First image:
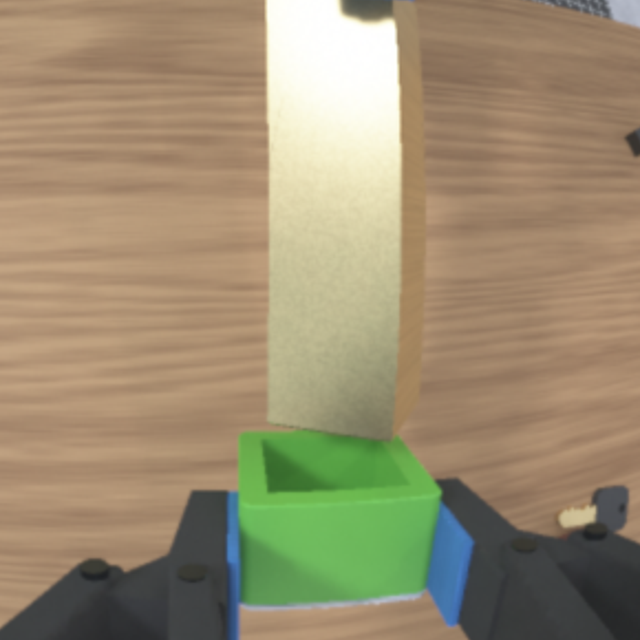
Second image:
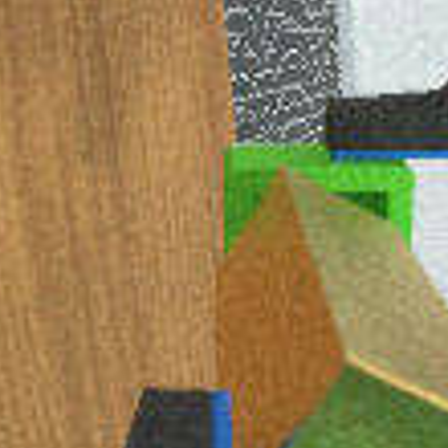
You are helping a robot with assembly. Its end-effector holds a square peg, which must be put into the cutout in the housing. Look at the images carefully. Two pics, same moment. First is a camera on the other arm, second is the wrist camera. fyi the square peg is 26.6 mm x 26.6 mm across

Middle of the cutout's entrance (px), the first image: (329, 461)
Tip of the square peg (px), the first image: (348, 415)
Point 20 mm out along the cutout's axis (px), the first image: (333, 373)
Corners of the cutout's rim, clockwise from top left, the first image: (261, 438), (377, 434), (411, 485), (267, 492)
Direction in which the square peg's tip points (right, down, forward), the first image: [0.00, 1.00, 0.03]
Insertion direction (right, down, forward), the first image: [0.00, 1.00, 0.03]
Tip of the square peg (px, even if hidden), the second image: (304, 250)
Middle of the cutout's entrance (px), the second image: (319, 257)
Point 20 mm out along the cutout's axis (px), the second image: (330, 289)
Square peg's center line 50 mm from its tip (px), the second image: (335, 347)
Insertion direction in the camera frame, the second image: [0.01, -0.03, 1.00]
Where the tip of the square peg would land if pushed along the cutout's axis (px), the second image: (300, 237)
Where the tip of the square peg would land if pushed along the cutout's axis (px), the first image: (346, 452)

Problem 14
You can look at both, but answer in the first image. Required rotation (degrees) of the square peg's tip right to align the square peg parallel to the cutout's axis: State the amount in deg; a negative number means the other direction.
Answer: 0

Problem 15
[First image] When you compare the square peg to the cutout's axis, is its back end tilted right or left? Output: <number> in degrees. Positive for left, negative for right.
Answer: 0

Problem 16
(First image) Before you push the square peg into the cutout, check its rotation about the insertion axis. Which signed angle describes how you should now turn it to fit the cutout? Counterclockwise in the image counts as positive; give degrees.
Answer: +29°

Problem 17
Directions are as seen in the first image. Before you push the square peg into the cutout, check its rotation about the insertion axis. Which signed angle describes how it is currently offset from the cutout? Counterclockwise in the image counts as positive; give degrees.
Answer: -29°

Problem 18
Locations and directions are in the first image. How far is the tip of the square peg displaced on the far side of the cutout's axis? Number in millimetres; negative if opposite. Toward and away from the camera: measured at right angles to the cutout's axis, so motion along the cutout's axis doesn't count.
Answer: +5

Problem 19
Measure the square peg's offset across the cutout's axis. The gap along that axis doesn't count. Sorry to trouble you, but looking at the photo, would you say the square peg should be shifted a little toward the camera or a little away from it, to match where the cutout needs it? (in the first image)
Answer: toward

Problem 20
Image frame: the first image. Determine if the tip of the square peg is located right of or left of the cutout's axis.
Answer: Right

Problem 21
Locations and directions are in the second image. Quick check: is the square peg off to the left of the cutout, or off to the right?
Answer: It's off to the left.

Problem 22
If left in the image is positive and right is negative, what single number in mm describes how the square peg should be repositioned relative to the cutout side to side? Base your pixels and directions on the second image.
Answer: -2 mm
